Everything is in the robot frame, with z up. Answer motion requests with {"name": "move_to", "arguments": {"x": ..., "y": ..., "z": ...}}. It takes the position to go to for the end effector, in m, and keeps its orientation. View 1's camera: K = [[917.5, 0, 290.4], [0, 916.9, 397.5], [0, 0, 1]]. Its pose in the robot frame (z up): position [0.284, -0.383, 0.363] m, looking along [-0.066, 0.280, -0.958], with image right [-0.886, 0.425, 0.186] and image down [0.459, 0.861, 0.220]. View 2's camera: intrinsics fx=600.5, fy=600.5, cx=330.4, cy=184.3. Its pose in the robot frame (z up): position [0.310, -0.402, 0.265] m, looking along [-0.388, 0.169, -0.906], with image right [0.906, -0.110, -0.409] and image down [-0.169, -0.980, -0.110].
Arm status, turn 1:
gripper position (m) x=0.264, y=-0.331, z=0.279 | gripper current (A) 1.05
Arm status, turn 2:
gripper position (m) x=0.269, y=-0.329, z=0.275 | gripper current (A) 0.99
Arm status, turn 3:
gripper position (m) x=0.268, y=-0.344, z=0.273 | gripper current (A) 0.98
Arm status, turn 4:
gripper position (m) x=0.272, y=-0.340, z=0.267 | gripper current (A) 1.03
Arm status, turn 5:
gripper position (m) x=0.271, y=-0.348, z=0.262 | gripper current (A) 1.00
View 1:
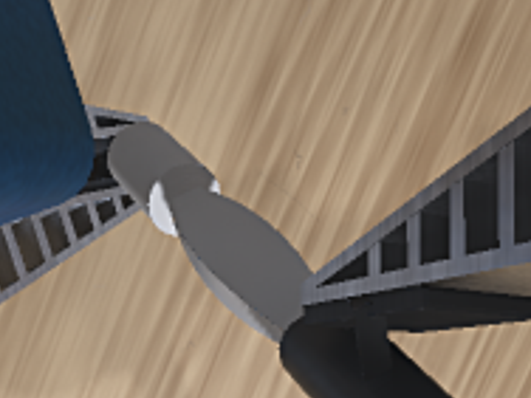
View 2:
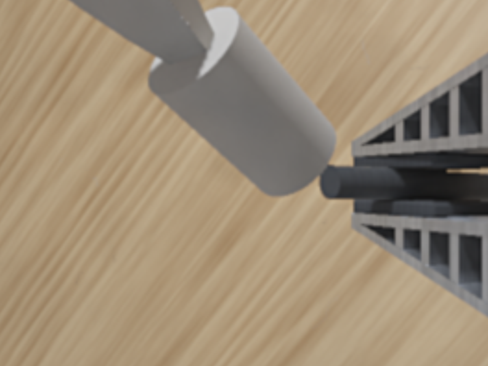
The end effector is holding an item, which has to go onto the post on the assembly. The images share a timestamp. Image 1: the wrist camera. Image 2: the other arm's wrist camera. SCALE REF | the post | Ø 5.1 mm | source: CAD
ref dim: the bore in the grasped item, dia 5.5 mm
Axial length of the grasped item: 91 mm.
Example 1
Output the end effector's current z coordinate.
0.262 m
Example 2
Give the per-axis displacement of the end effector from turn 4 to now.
x=-0.001, y=-0.008, z=-0.005
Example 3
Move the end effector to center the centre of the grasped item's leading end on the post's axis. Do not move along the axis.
{"name": "move_to", "arguments": {"x": 0.263, "y": -0.349, "z": 0.258}}
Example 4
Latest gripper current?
1.00 A
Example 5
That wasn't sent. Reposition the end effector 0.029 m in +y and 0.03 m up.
{"name": "move_to", "arguments": {"x": 0.271, "y": -0.319, "z": 0.292}}
